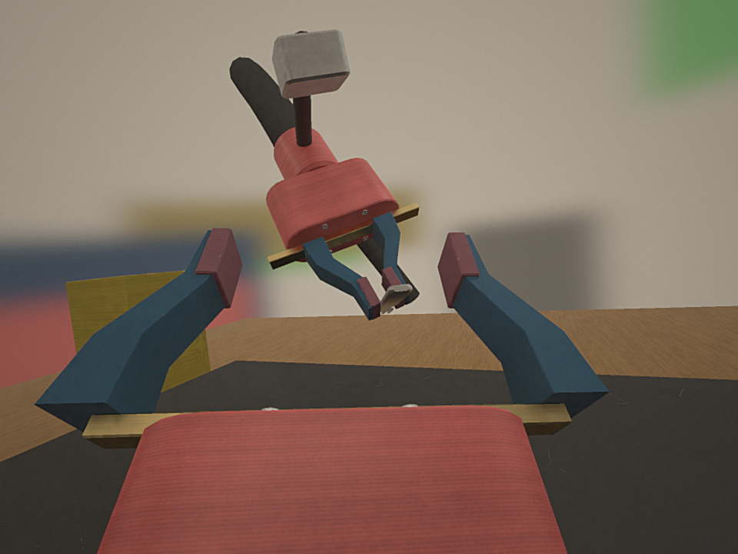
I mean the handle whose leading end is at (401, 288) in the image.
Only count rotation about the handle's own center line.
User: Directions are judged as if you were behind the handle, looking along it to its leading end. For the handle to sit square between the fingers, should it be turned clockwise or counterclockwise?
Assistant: Clockwise
